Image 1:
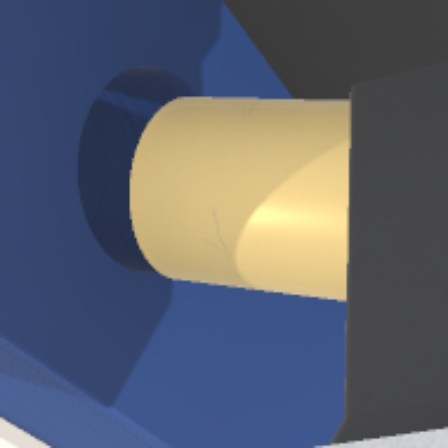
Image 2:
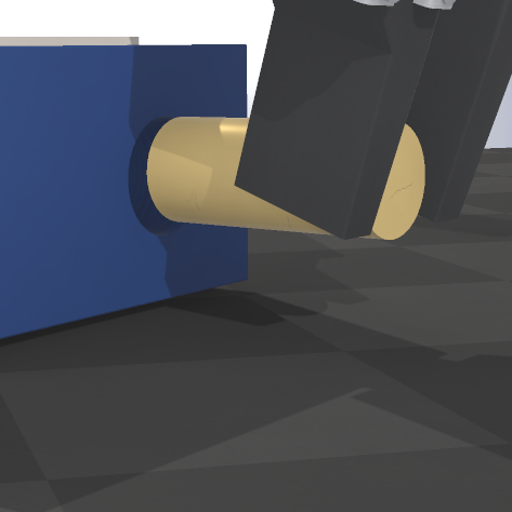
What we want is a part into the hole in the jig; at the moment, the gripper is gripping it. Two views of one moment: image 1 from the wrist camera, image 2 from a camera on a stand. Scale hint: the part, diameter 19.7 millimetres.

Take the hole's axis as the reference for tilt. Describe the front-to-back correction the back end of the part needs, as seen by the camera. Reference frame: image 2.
Leaning away from the camera
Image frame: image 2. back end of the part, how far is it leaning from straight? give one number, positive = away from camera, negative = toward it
-5°
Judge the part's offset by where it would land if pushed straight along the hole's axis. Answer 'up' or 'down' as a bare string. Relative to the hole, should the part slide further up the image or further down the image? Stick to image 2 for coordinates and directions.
down
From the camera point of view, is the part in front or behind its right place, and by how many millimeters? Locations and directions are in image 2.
In front, 1.3 mm
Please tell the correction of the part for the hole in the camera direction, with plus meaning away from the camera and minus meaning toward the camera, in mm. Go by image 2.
+1.3 mm
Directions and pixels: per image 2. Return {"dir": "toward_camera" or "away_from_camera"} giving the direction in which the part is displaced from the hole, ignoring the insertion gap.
{"dir": "toward_camera"}
